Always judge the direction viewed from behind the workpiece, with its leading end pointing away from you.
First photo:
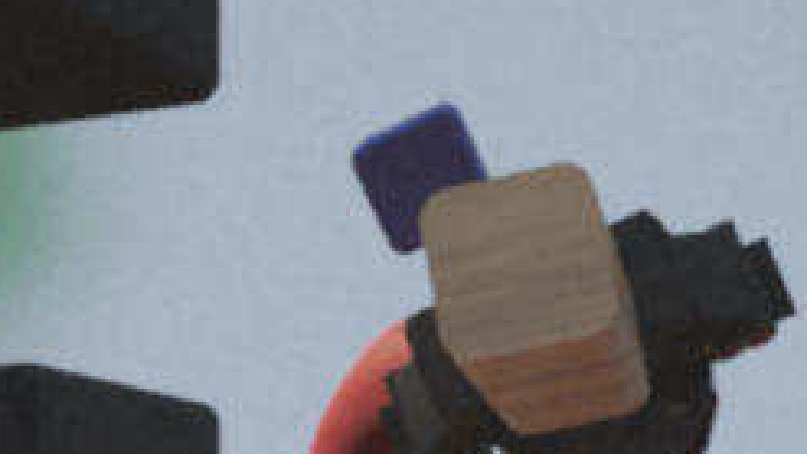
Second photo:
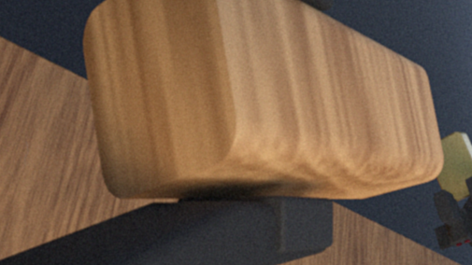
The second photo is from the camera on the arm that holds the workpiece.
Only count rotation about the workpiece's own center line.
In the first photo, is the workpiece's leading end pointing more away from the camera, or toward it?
toward
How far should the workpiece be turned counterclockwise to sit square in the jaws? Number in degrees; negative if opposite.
-12
